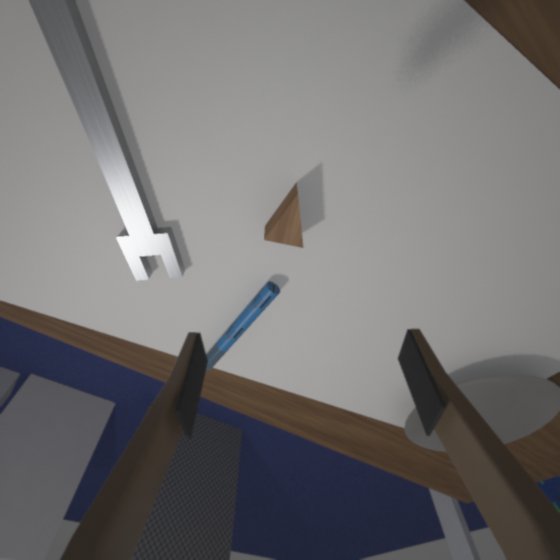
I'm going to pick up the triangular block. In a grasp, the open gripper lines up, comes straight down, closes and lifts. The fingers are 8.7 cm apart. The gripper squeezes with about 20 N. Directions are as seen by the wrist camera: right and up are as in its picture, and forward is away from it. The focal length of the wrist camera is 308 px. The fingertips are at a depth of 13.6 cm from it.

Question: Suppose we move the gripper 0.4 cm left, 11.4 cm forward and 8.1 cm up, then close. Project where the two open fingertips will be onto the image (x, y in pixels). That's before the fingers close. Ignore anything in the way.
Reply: [234, 217] and [341, 215]

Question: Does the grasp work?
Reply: Yes.
